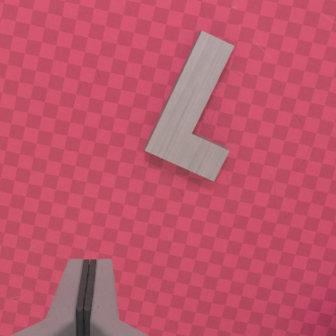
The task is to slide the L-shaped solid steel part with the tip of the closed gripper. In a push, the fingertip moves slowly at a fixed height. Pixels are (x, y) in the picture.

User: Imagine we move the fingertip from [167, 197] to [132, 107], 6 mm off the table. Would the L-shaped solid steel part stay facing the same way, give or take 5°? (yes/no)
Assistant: no
